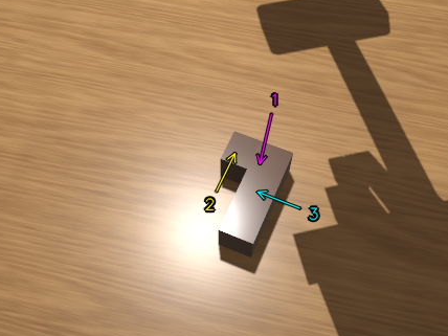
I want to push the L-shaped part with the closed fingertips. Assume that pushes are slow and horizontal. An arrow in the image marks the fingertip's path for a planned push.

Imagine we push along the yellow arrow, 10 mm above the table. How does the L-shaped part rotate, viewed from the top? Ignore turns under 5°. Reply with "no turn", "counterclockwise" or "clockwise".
clockwise

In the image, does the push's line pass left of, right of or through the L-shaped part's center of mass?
Left of it

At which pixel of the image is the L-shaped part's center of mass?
(252, 189)

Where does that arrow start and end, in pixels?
From (216, 191) to (235, 153)
